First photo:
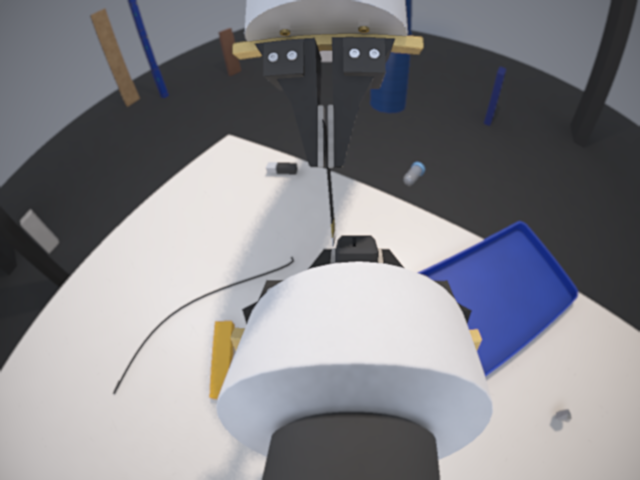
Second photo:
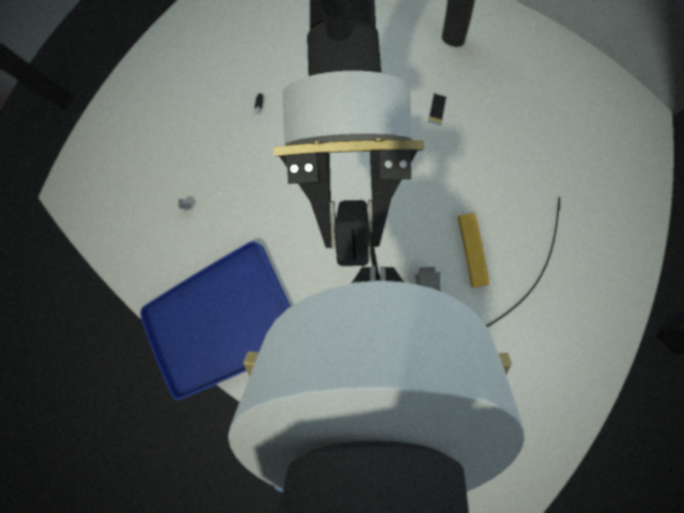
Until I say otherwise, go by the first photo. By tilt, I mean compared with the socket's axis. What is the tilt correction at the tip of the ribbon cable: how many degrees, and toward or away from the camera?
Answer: 1.9° away from the camera
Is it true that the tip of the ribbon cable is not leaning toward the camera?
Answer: No
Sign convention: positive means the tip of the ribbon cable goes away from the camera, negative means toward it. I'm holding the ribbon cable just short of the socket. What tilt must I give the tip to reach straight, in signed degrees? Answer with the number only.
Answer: 1.9
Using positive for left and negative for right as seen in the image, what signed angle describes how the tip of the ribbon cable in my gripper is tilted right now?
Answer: -3.0°
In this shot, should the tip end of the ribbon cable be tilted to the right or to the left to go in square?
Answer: It should be tilted to the left.
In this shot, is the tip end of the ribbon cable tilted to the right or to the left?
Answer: It's tilted to the right.
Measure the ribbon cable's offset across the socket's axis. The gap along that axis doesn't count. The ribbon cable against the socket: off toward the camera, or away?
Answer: toward the camera
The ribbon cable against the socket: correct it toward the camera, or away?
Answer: away
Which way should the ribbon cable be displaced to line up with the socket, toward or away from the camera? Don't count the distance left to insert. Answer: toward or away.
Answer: away
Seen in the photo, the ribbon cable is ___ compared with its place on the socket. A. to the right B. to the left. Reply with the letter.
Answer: B
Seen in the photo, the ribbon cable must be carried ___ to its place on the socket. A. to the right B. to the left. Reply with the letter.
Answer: A
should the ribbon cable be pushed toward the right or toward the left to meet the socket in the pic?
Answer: toward the right
